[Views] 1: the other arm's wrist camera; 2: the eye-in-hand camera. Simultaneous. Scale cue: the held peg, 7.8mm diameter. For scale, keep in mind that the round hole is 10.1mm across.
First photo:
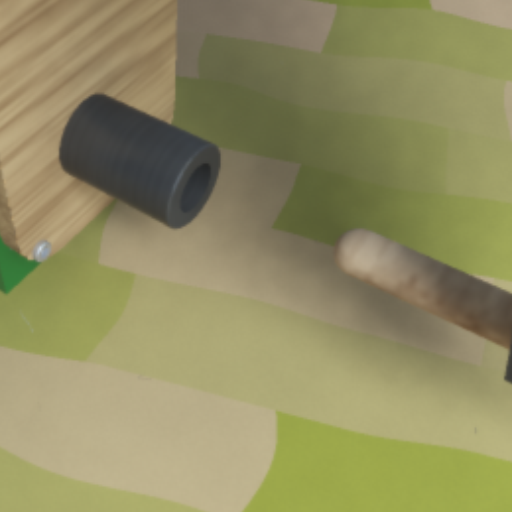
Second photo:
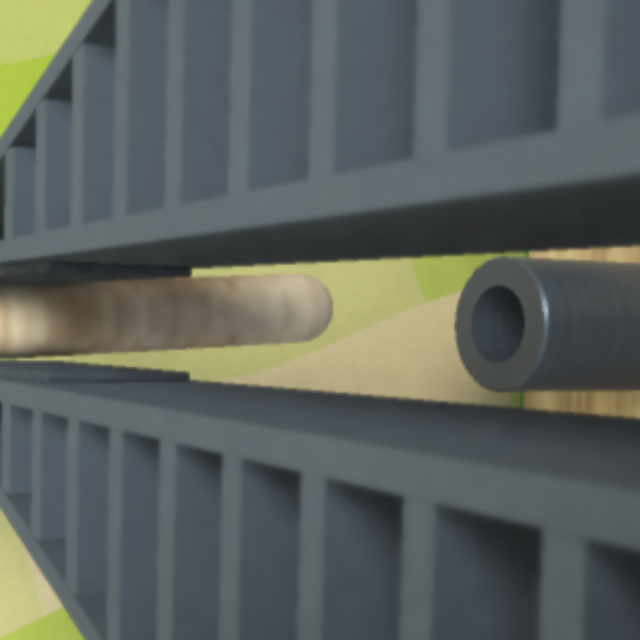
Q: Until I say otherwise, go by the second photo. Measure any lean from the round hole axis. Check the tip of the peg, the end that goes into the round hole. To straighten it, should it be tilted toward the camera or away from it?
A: Away from it
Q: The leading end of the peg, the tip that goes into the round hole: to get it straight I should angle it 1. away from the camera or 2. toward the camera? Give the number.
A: 1
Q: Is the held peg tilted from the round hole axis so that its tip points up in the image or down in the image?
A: Up
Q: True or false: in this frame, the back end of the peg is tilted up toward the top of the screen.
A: False
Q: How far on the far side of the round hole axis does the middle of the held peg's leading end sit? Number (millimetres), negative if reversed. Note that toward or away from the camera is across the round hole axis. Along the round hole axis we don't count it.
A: -5.0
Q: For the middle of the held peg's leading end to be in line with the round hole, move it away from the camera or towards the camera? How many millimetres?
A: Away, 5.0 mm
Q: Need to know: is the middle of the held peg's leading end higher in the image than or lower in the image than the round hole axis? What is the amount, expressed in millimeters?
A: Higher, 1.6 mm
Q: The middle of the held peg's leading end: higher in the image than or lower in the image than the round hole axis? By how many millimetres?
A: Higher, 1.6 mm
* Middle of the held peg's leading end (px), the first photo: (336, 242)
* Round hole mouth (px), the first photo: (195, 188)
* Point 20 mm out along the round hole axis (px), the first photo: (289, 234)
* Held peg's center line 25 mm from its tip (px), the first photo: (488, 311)
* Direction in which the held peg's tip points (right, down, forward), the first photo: [-0.80, -0.46, 0.38]
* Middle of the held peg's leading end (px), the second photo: (327, 307)
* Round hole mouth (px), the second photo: (497, 324)
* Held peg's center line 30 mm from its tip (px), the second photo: (80, 317)
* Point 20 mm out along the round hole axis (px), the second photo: (367, 321)
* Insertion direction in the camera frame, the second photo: [0.91, -0.01, 0.40]
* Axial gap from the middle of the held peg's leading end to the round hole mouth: 29.0 mm
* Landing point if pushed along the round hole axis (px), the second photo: (525, 312)
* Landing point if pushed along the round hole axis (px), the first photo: (191, 173)
